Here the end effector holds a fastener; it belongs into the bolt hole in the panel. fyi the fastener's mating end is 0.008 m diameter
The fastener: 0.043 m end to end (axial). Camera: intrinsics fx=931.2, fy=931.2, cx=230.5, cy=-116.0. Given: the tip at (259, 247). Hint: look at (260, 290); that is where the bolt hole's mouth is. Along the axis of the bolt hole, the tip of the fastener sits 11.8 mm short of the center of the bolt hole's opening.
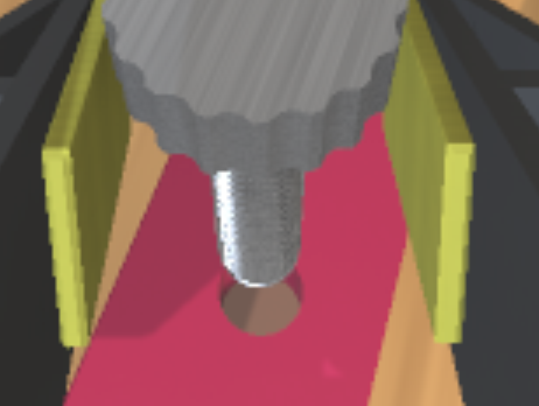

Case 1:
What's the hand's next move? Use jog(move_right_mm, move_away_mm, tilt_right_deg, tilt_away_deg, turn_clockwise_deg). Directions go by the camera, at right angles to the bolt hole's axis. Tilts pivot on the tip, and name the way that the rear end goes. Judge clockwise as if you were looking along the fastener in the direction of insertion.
jog(0.1, 0.0, 0, 0, 0)
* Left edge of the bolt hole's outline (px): (218, 290)
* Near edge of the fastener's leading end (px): (259, 288)
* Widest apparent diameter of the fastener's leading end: 80 px
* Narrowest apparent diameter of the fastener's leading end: 79 px
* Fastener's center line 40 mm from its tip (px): (254, 8)
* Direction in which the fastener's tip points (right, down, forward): [0.03, 0.67, 0.74]
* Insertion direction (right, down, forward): [0.03, 0.67, 0.74]
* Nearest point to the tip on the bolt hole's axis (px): (259, 247)
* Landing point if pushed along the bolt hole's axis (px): (259, 290)
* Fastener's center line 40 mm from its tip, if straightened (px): (254, 8)
